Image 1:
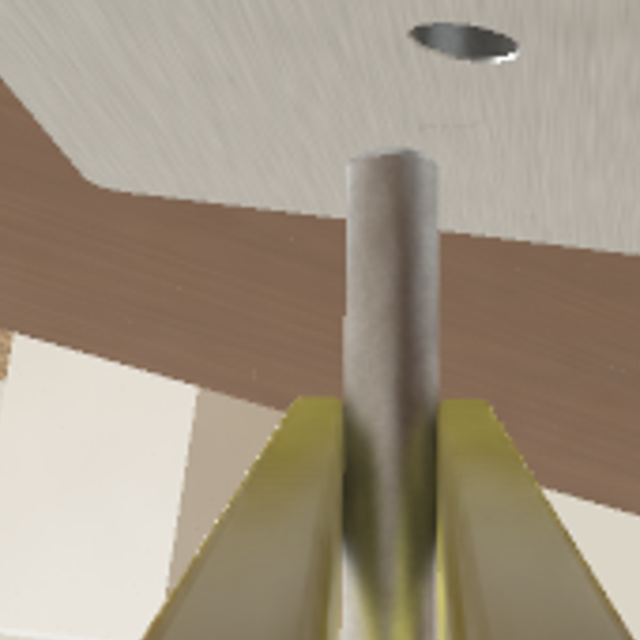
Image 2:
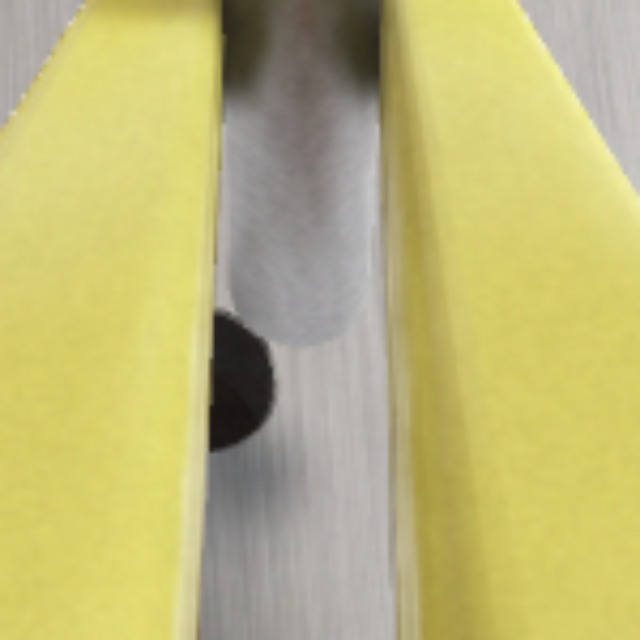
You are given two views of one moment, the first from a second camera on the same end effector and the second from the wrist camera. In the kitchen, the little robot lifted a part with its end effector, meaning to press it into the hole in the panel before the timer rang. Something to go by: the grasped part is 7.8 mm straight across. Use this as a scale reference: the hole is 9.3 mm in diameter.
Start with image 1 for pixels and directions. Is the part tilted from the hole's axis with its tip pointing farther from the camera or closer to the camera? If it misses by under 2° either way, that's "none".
none
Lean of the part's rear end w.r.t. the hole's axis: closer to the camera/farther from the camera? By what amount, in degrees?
1° closer
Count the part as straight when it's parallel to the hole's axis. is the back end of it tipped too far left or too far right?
right
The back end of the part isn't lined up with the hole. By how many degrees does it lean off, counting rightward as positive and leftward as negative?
+8°
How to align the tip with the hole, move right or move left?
Right
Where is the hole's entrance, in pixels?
(464, 43)
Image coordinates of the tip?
(393, 157)
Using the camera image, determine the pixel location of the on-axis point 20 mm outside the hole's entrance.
(431, 272)
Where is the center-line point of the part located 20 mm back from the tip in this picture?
(391, 391)
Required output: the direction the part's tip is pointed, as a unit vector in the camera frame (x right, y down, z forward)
[0.01, -0.99, 0.15]
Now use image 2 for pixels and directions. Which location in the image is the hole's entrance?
(195, 377)
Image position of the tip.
(299, 292)
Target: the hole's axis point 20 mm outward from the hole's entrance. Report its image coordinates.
(238, 201)
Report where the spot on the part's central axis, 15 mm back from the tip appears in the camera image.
(300, 154)
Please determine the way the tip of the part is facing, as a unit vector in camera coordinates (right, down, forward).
[-0.01, 0.54, 0.84]
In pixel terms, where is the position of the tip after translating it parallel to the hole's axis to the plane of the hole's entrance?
(273, 382)
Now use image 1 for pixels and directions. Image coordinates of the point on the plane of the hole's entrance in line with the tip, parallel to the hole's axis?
(411, 35)
